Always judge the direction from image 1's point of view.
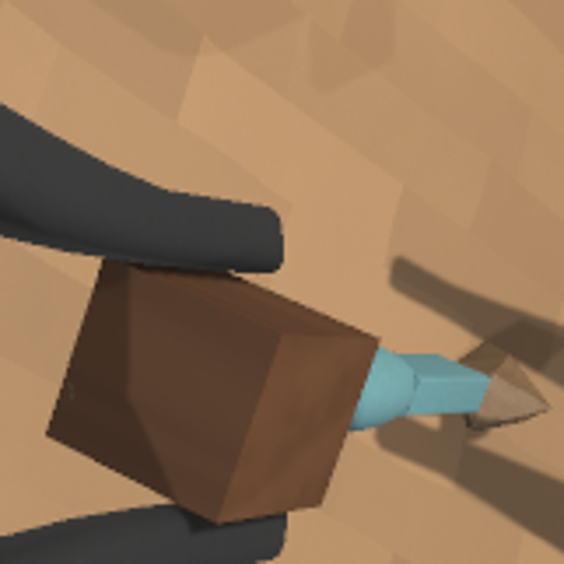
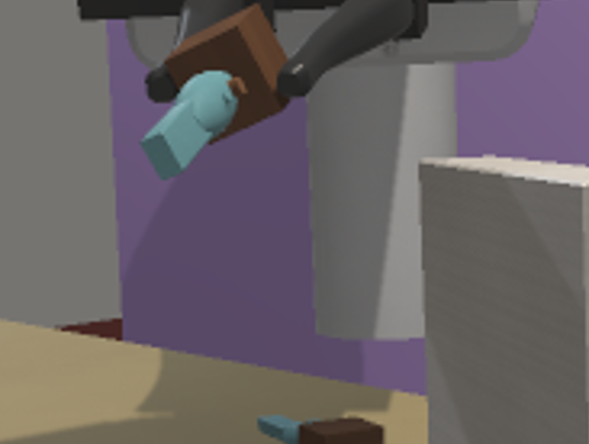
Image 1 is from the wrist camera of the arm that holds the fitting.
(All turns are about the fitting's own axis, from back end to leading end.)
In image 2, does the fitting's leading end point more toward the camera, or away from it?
Toward
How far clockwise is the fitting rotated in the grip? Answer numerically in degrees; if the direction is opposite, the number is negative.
23
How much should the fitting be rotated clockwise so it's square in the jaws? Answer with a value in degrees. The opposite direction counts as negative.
-23
